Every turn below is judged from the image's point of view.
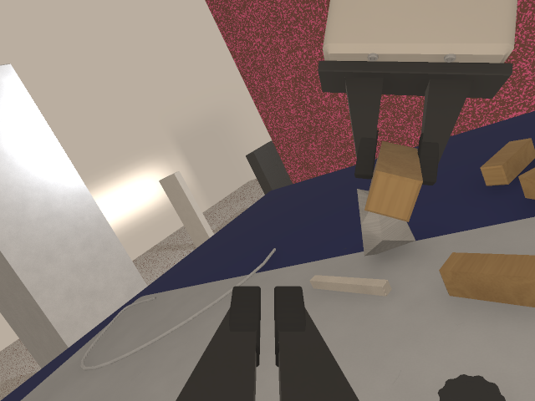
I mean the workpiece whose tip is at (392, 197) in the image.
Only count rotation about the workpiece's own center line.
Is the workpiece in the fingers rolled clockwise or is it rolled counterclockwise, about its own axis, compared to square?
Clockwise
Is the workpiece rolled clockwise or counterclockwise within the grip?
Clockwise
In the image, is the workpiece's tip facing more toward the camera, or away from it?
Toward
